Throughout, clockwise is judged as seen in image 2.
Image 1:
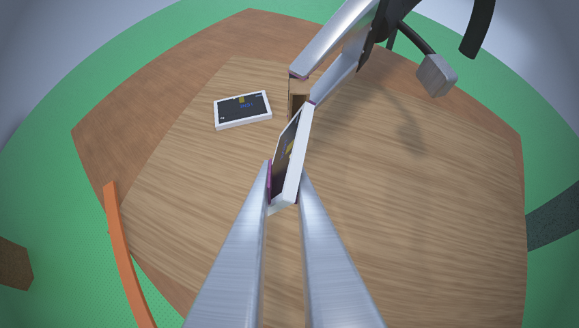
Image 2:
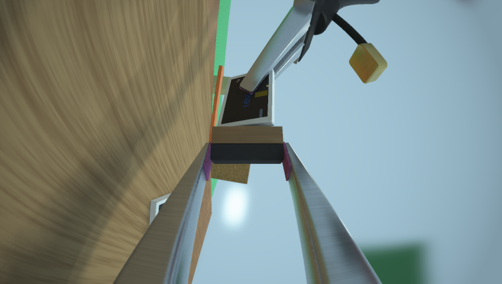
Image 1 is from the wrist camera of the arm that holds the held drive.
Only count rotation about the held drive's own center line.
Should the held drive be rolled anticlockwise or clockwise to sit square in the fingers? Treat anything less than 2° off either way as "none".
Clockwise
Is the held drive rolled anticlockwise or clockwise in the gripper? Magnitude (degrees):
22° anticlockwise
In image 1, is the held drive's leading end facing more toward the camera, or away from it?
Away
